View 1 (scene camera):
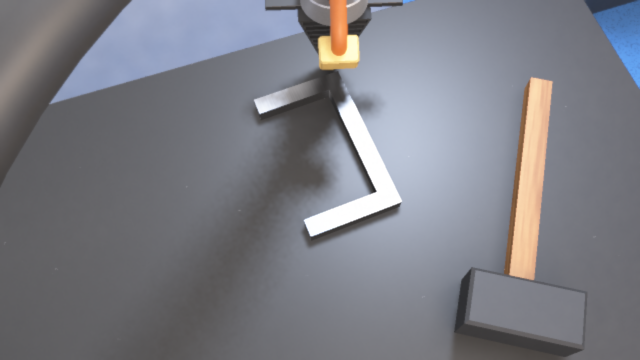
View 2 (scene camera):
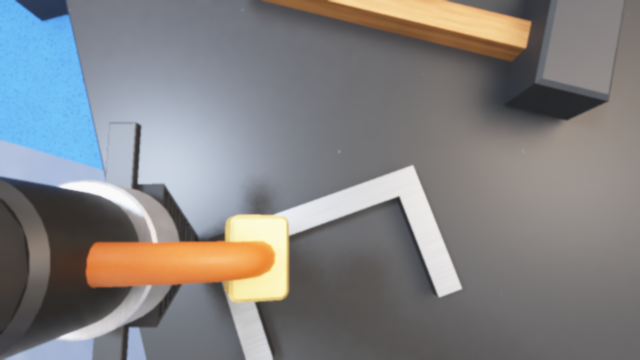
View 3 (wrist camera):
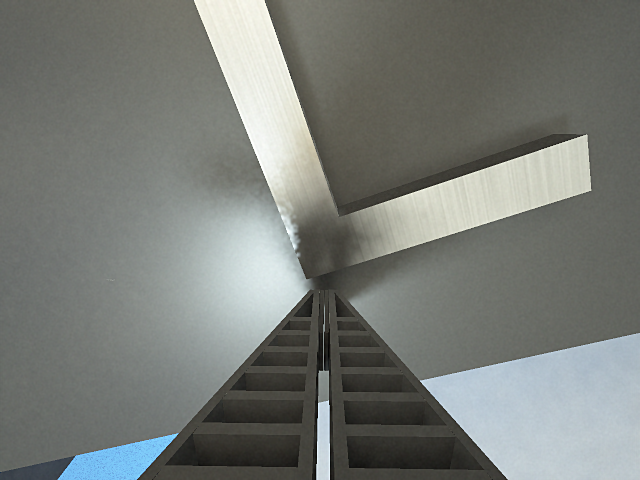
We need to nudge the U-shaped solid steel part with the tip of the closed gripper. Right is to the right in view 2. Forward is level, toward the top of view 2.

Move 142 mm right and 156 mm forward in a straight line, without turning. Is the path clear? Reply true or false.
false
